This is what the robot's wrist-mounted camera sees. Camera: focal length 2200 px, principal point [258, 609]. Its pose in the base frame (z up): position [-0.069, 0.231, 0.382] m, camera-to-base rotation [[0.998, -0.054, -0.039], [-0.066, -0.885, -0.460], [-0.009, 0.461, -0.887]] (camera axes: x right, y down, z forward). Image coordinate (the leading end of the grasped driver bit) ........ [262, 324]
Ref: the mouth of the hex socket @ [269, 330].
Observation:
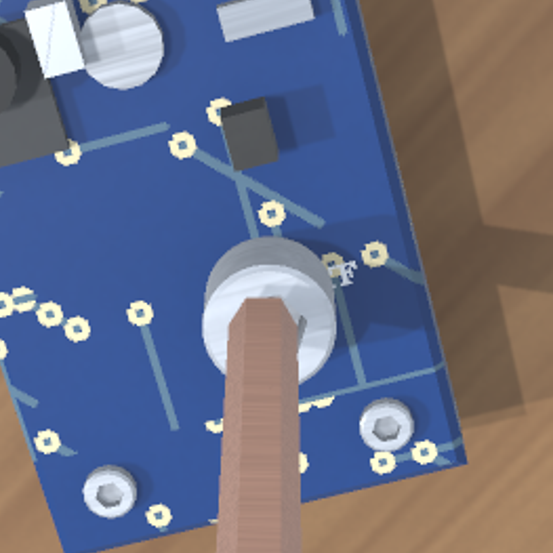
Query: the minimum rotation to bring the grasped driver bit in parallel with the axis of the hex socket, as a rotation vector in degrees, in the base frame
[-2, 0, 0]
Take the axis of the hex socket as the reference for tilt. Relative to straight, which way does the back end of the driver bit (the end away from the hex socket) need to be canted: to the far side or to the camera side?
Camera side
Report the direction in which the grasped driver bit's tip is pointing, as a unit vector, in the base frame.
[0.00, 0.03, -1.00]
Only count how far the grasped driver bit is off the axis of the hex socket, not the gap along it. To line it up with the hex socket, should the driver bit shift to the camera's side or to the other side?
the other side
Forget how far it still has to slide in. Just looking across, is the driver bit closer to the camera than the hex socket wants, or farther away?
closer
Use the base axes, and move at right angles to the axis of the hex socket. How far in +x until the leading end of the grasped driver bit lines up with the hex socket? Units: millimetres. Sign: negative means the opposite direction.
0
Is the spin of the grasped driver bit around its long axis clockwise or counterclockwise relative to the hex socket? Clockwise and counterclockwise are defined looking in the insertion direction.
clockwise
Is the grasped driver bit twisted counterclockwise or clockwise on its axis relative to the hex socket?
clockwise
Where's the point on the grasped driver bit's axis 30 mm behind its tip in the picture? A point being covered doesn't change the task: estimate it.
[259, 506]
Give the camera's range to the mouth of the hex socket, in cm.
16.5 cm
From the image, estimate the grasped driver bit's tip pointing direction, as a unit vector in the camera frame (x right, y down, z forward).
[0.01, -0.49, 0.87]
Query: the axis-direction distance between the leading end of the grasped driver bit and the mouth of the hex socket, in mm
3 mm
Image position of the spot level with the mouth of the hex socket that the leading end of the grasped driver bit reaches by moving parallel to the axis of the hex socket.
[263, 311]
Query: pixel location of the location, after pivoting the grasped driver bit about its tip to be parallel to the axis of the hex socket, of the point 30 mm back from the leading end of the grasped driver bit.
[259, 494]
